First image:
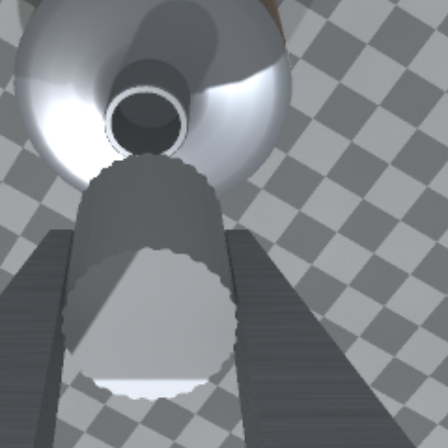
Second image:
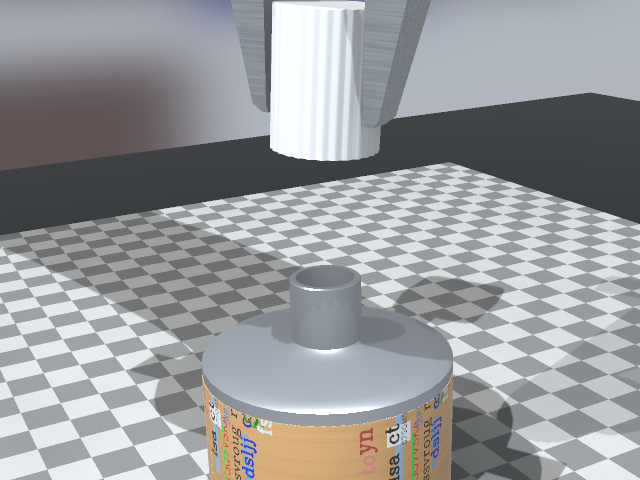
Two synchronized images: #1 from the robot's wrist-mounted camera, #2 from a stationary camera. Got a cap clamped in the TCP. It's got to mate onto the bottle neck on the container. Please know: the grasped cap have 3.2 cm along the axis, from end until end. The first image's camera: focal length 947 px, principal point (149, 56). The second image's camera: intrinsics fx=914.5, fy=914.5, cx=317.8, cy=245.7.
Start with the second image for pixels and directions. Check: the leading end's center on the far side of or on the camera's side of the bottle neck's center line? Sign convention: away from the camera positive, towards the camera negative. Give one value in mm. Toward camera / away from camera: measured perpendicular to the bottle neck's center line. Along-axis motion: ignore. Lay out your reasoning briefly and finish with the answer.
The second image: leading end at (324, 147), bottle neck at (325, 276)
The first image: leading end at (149, 218), bottle neck at (145, 124)
Let g be the gap along the axis, d the offset away from the second image's camera, and s the offset to the right in the second image
s ≈ 0.7 mm
In the second image it looks 29.5 mm out along the axis: 0.94 g + 0.35 d = 29.5
In the first image it looks 15.9 mm out along the axis: 0.4 g - 0.71 d - 0.58 s = 15.9
Solving: g = 33.0 mm, d = -4.4 mm
Answer: -4.4
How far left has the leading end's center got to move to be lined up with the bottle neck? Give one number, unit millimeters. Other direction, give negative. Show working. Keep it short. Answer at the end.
Leading end at (324, 147), bottle neck at (325, 276)
Gap along the axis ≈ 33.1 mm
Pushed straight on, it lands at (328, 282)
Its miss has a component of 2.8 px right
Scale that way ≈ 4.13 px/mm
Offset = 2.8 / 4.13 = 0.7 mm
Answer: 0.7
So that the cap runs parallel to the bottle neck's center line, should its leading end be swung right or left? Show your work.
Leading end at (324, 147)
30 mm back along its center line: (329, 12)
If it were straight, that would be at (321, 12)
The difference has a component of 8.5 px right
At about 4.6 px/mm, that's 8.5 / 4.6 = 1.8 mm
Its back end leans asin(1.8 / 30) = 3° that way, so its leading end points left
Answer: Right
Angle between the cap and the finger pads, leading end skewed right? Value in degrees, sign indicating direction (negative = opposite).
0
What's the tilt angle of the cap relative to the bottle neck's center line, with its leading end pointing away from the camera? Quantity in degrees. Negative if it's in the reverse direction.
1
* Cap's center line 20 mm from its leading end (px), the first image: (149, 281)
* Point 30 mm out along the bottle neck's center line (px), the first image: (134, 193)
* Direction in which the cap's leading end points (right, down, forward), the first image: [0.00, -0.31, 0.95]
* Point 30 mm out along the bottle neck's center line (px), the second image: (321, 156)
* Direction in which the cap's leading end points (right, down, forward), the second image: [-0.03, 0.94, 0.33]
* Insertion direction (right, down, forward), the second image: [0.03, 0.95, 0.32]
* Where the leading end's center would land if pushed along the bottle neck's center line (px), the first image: (159, 139)
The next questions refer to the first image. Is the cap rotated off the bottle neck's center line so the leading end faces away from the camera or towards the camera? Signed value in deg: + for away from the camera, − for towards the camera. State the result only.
1
